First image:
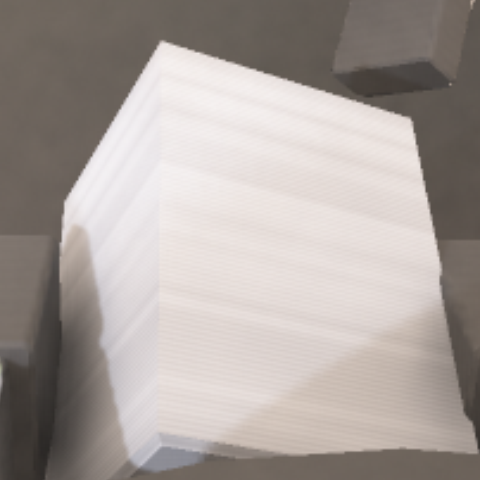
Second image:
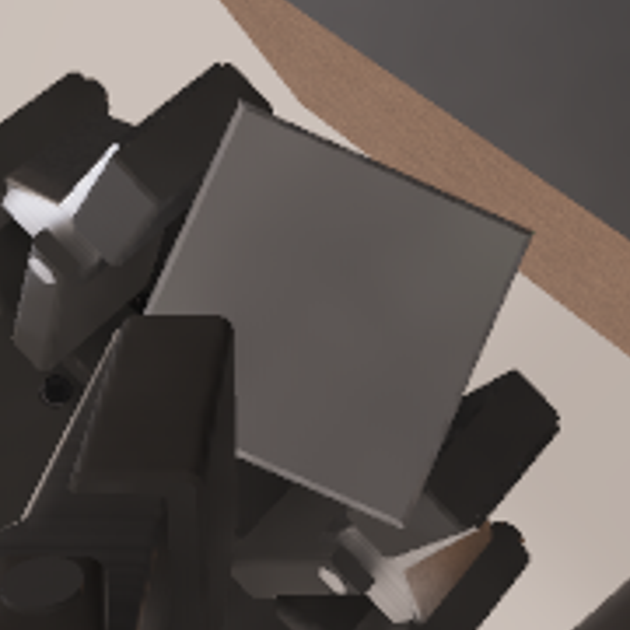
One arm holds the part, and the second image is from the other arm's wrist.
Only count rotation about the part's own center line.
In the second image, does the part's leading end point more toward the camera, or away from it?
toward
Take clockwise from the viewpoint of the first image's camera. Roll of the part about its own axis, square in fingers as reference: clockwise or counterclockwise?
clockwise
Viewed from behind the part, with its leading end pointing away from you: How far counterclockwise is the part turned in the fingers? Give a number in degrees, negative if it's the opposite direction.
-23
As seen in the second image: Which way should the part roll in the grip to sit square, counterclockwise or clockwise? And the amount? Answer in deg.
clockwise, 23 degrees
